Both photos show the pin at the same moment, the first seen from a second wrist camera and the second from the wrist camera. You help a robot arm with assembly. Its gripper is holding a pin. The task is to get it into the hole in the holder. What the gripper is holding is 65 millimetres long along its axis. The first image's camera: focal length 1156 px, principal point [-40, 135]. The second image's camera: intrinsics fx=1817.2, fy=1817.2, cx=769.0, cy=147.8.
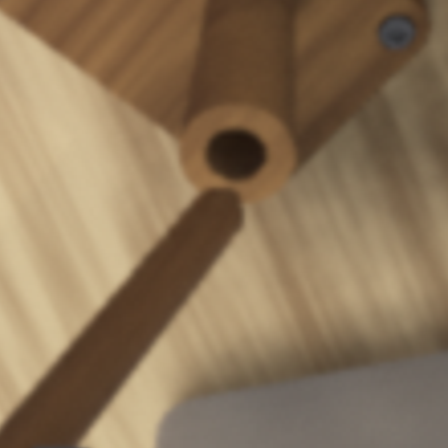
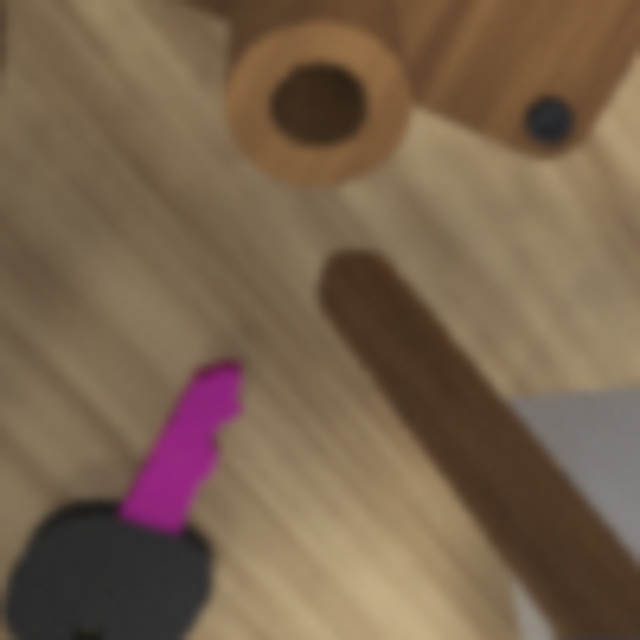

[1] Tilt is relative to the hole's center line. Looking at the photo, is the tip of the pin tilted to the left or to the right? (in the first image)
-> To the right.
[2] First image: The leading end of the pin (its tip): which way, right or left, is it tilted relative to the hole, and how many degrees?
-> Right, 17°
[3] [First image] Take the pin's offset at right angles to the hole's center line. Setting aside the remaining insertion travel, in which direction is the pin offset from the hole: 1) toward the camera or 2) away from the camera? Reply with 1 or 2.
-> 1
